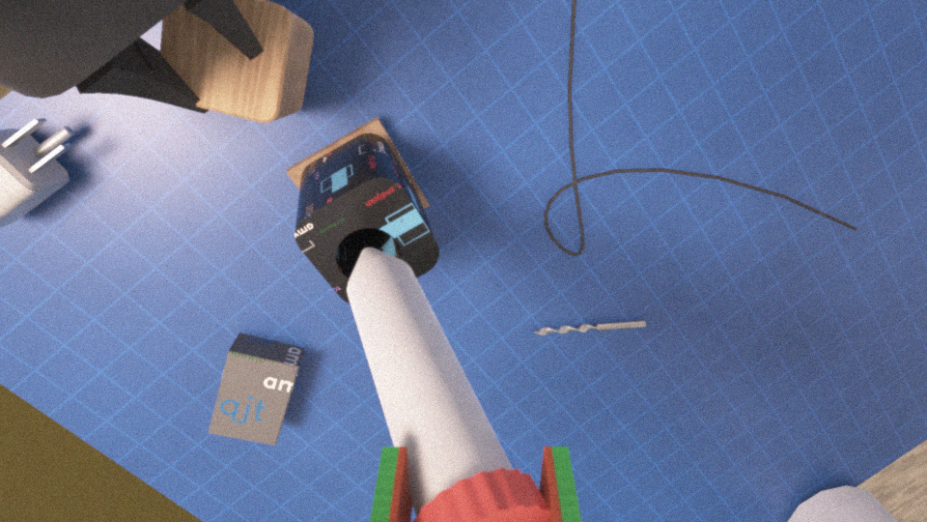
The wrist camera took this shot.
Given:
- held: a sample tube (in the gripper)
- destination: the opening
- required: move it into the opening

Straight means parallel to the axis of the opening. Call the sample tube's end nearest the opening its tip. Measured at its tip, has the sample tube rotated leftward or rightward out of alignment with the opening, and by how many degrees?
Leftward, 7°
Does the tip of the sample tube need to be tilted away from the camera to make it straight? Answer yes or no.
yes
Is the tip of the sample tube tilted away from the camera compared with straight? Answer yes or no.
no
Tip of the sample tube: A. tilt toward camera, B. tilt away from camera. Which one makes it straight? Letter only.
B
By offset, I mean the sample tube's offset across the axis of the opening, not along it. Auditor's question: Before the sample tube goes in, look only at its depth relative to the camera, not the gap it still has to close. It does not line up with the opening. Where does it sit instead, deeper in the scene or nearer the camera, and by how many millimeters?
Nearer the camera, 4 mm
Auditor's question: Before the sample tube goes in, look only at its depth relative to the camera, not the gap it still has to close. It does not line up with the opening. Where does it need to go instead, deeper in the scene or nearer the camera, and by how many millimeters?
Deeper in the scene, 4 mm
